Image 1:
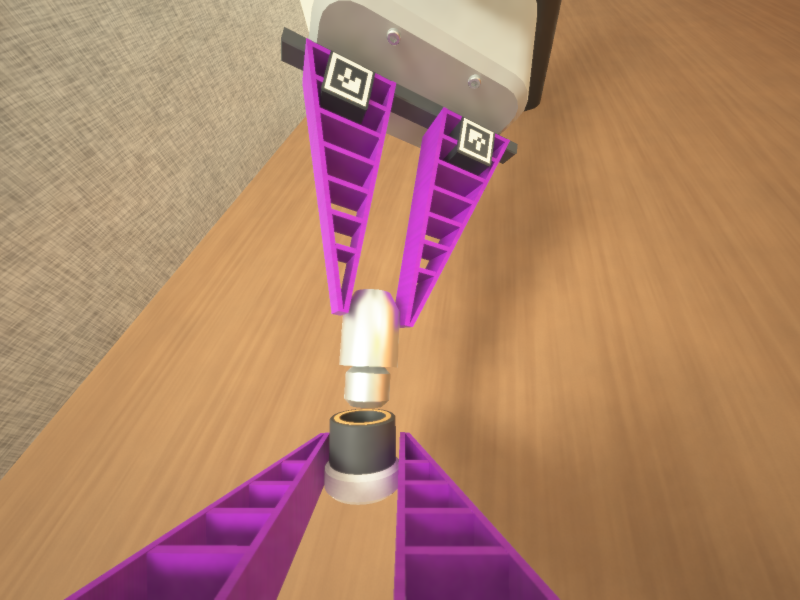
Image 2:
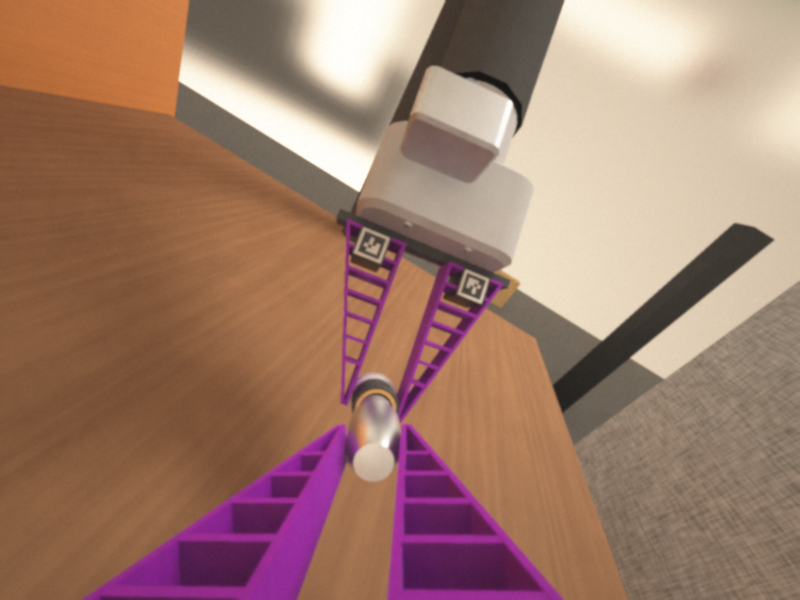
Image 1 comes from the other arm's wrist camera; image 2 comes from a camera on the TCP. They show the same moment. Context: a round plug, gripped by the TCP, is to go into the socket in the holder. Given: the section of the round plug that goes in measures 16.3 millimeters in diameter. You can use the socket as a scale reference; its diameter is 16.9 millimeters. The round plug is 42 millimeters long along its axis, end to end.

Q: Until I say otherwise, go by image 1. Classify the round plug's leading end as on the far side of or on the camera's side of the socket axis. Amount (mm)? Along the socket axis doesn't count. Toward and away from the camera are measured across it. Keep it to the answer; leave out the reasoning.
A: 1 mm to the camera's side

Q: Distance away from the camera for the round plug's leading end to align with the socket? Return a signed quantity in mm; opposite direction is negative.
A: 1
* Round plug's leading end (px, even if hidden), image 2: (374, 409)
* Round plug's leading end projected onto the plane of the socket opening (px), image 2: (373, 406)
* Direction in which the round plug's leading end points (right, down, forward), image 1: [-0.04, 0.98, -0.20]
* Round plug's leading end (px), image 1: (366, 405)

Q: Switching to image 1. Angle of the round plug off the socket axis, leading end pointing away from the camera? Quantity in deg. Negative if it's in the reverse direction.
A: -6

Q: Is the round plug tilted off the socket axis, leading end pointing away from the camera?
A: No
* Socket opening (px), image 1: (362, 416)
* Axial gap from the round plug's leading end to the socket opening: 4 mm
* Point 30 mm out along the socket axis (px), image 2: (382, 436)
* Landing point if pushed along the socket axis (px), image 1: (366, 417)
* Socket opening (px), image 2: (375, 409)

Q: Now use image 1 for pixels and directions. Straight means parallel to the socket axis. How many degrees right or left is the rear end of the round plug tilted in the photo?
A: 4° right.
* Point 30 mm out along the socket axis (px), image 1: (362, 333)
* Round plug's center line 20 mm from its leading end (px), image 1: (369, 349)
